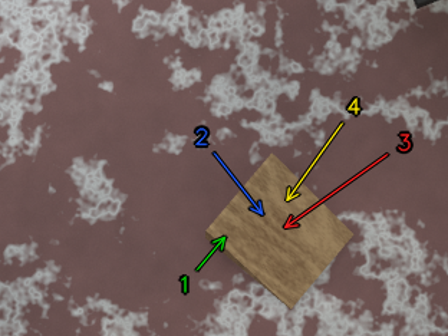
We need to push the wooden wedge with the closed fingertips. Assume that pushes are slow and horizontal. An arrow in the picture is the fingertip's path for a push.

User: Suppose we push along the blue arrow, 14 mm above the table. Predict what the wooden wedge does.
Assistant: It slides along with almost no turn.
